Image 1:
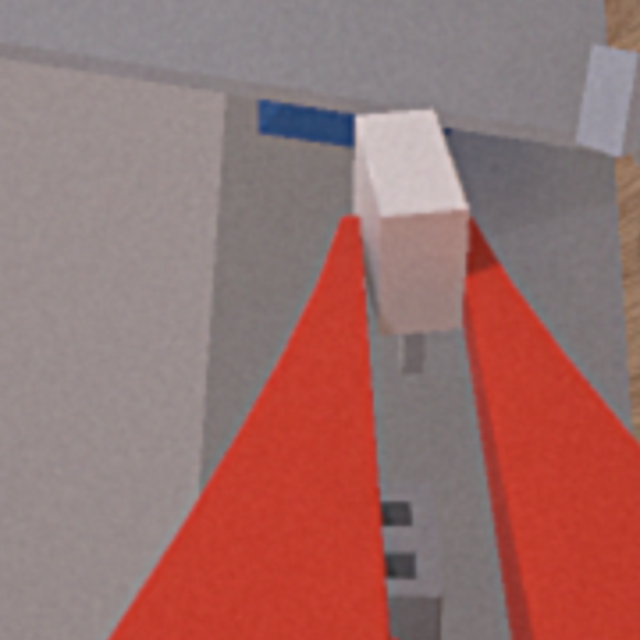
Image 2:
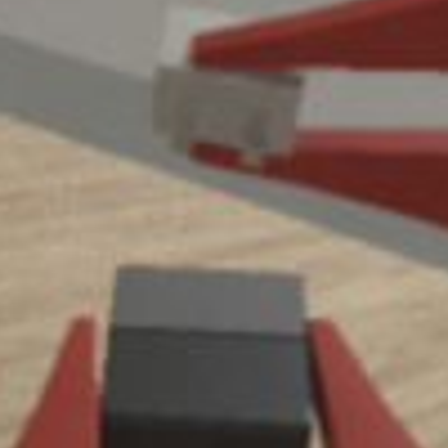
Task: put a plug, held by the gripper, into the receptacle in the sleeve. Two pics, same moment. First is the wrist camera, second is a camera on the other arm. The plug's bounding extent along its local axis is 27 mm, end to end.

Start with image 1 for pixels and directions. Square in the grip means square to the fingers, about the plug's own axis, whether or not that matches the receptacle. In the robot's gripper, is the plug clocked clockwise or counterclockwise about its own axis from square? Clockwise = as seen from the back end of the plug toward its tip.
Counterclockwise
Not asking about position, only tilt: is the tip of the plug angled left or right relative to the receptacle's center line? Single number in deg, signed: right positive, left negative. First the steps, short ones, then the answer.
Tip at (404, 340)
20 mm back along its center line: (408, 206)
If it were straight, that would be at (409, 198)
The difference has a component of 1.3 px left
At about 9.27 px/mm, that's 1.3 / 9.27 = 0.1 mm
Its back end leans asin(0.1 / 20) = 0° that way
Answer: 0
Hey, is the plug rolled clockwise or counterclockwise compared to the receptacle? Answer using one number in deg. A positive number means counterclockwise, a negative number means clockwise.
+7
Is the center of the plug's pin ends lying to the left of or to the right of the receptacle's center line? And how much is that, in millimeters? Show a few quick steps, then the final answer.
Tip at (404, 340), receptacle at (398, 536)
Gap along the axis ≈ 32.3 mm
Pushed straight in, it lands at (397, 538)
Its miss has a component of 1.6 px left
Scale that way ≈ 8.01 px/mm
Offset = 1.6 / 8.01 = 0.2 mm
Answer: 0.2 mm left
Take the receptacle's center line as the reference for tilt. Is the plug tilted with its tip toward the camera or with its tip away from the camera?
It's tilted 4° with its tip away from the camera.
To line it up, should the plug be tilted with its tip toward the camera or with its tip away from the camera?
Tilt it 4° with its tip toward the camera.
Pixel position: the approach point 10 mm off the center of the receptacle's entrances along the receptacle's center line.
(400, 478)
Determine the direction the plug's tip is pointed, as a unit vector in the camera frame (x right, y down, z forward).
[0.04, 0.86, 0.51]
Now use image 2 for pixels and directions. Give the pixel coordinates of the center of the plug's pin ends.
(216, 150)
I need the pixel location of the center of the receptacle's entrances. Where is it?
(208, 312)
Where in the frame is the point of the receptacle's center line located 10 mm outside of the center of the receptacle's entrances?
(210, 256)
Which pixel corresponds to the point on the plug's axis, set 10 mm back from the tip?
(223, 109)
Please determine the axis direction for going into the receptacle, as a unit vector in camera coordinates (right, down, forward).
[-0.10, 0.39, -0.91]
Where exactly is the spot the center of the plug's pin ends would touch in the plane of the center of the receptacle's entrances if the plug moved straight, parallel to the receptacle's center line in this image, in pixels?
(211, 310)
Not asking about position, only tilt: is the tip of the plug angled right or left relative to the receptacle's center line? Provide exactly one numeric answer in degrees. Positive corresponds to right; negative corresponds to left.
-4
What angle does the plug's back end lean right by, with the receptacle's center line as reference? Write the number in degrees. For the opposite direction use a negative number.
+4
